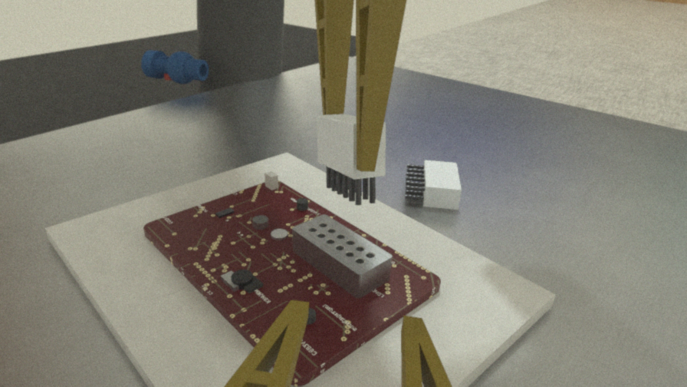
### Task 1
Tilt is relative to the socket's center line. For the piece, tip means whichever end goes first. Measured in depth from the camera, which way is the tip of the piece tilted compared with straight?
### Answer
Toward the camera
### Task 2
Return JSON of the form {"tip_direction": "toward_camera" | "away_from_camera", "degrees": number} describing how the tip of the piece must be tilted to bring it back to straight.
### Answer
{"tip_direction": "away_from_camera", "degrees": 14.0}
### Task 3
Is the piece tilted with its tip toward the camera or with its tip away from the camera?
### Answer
It's tilted 14.0° with its tip toward the camera.
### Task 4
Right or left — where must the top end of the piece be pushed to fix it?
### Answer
It must be pushed to the right.
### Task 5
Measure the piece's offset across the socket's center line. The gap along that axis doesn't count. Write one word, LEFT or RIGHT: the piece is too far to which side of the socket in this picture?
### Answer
RIGHT
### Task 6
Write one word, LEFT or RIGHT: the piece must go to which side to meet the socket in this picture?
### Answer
LEFT
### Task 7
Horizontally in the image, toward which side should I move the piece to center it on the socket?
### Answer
The left.
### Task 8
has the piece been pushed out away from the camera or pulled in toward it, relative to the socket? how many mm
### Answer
pushed out away from the camera, 2 mm
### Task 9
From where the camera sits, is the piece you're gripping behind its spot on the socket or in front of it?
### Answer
Behind
